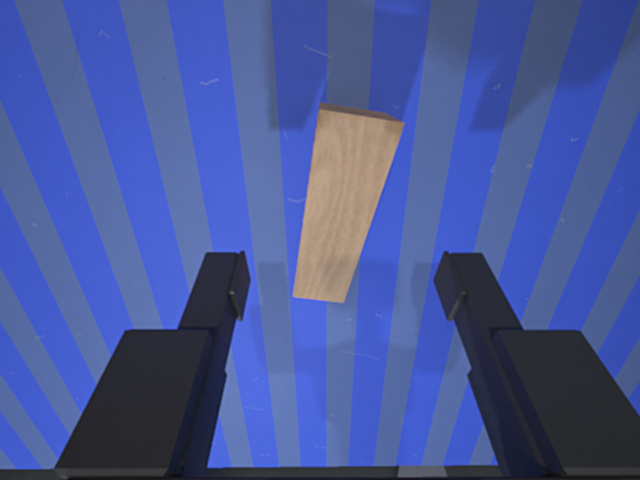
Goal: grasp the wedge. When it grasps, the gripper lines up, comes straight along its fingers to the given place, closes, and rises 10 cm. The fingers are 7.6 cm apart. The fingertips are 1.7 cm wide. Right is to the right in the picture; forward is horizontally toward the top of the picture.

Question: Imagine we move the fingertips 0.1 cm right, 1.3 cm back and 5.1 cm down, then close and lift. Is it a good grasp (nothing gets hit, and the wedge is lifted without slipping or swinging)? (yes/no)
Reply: yes

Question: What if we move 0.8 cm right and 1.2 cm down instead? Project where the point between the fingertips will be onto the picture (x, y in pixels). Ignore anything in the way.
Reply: [359, 250]
